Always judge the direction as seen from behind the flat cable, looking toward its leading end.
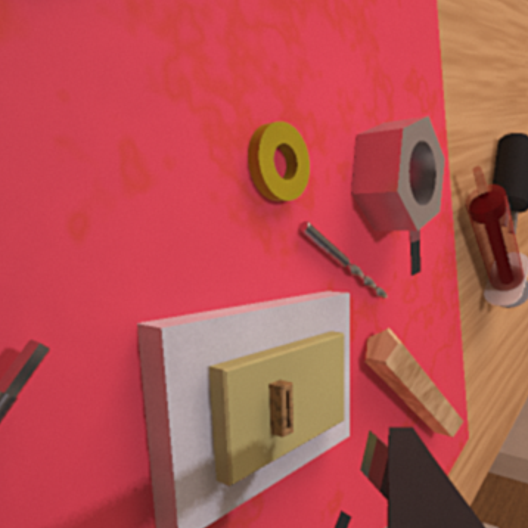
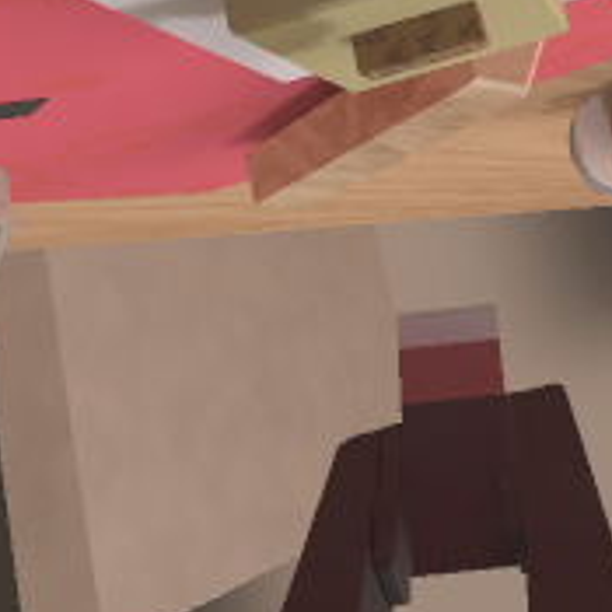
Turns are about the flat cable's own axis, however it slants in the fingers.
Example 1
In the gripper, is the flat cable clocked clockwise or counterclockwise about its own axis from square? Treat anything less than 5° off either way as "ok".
Clockwise
